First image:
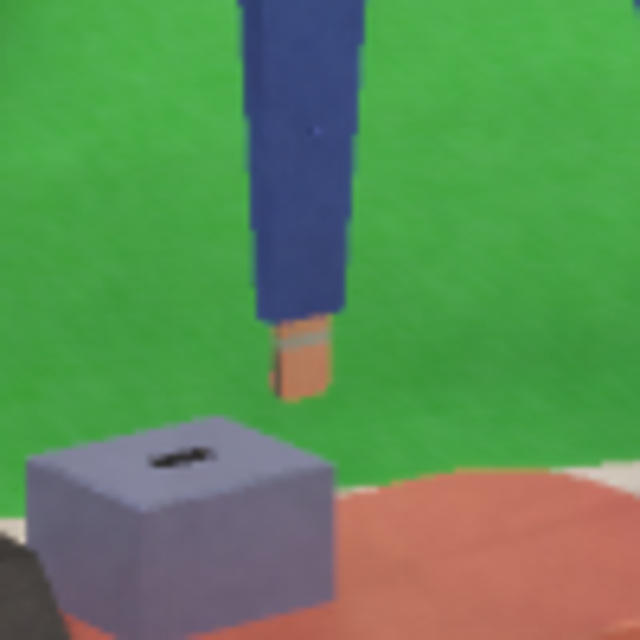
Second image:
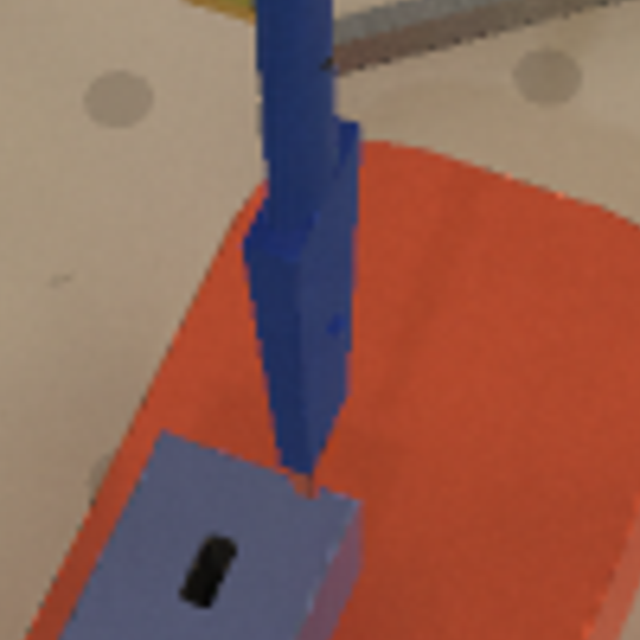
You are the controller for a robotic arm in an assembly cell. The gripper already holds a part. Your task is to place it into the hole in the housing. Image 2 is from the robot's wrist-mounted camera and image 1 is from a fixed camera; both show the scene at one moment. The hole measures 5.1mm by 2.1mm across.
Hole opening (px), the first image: (181, 458)
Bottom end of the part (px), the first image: (299, 395)
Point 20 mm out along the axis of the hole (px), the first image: (181, 196)
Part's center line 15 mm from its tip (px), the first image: (301, 198)
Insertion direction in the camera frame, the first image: [-0.04, 0.95, 0.31]
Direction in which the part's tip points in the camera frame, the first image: [-0.04, 0.95, 0.30]
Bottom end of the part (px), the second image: (316, 474)
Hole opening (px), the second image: (208, 570)
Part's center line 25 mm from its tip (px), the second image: (306, 276)
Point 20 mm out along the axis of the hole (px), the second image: (190, 428)
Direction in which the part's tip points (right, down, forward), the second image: [0.03, 0.53, 0.85]
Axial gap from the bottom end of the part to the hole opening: 4.8 mm
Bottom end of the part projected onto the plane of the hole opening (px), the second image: (317, 507)
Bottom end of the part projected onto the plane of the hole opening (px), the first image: (299, 457)
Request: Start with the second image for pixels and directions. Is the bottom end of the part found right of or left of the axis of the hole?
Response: Right
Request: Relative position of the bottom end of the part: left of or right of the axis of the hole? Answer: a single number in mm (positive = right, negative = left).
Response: 7.7
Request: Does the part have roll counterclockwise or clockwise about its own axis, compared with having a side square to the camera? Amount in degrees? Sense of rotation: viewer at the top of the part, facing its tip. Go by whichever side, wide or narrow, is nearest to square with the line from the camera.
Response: 25 degrees clockwise
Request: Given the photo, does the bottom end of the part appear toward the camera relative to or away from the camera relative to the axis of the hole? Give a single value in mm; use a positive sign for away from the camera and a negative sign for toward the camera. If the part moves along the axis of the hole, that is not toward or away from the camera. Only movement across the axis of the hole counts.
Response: 4.0
